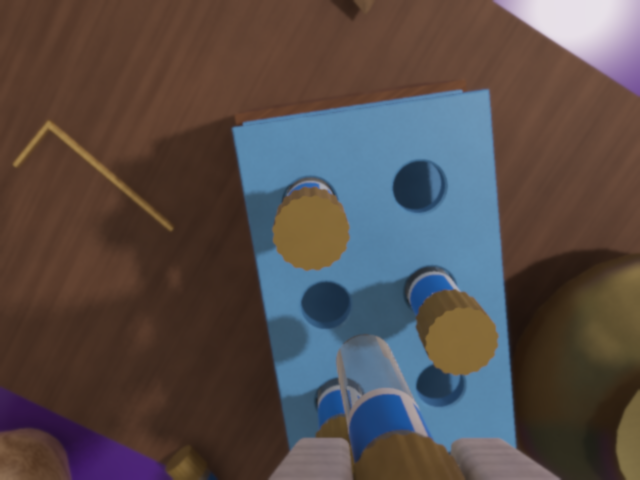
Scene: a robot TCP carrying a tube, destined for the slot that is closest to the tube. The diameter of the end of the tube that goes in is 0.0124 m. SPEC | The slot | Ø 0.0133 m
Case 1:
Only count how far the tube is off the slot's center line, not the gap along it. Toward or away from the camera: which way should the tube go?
Toward the camera
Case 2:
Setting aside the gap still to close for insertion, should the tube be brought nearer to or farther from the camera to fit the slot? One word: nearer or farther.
nearer
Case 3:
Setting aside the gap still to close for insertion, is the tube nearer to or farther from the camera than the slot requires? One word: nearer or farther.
farther
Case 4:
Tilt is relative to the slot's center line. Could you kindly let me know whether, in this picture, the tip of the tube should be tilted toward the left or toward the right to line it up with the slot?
The tip should be tilted toward the right.
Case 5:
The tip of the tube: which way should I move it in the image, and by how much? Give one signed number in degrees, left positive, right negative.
-2°
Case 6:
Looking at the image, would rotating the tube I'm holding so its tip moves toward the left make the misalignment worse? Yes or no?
Yes
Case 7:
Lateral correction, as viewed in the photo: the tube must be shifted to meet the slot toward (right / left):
Left
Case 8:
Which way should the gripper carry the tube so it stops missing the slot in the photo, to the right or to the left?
It should carry it to the left.
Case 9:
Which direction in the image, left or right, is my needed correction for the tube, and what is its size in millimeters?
Left, 7.0 mm
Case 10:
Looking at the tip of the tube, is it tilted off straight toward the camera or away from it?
Away
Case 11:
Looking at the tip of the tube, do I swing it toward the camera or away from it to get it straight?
Toward
